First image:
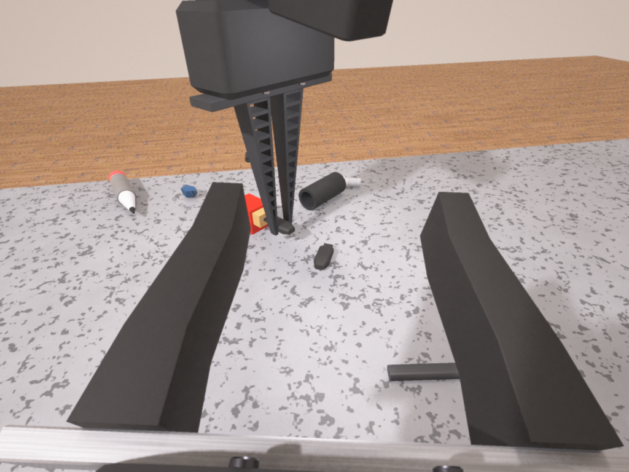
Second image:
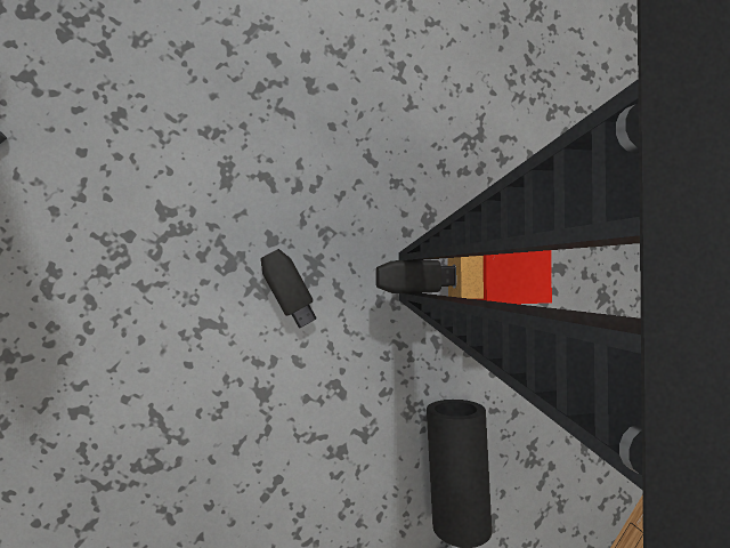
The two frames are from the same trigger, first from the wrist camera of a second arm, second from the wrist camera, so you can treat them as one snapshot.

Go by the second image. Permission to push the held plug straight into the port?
Yes. It's lined up and straight, so push it straight in.
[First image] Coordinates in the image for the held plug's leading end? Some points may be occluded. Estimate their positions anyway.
(267, 218)
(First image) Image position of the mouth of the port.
(267, 218)
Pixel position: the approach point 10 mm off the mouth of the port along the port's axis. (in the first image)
(274, 222)
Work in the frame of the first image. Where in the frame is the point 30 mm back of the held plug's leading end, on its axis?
(289, 230)
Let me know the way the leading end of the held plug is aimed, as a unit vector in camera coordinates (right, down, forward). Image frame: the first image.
[-0.74, -0.36, 0.57]
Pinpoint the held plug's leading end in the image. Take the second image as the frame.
(453, 275)
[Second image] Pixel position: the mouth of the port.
(454, 276)
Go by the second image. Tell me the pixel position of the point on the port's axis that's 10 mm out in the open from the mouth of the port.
(431, 276)
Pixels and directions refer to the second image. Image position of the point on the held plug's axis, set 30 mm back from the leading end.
(383, 277)
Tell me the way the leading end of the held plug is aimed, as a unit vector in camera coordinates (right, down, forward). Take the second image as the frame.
[0.98, -0.02, 0.21]
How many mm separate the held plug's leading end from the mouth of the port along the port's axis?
0.2 mm
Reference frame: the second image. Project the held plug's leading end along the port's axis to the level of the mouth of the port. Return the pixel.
(454, 275)
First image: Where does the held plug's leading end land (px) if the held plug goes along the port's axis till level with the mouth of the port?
(267, 218)
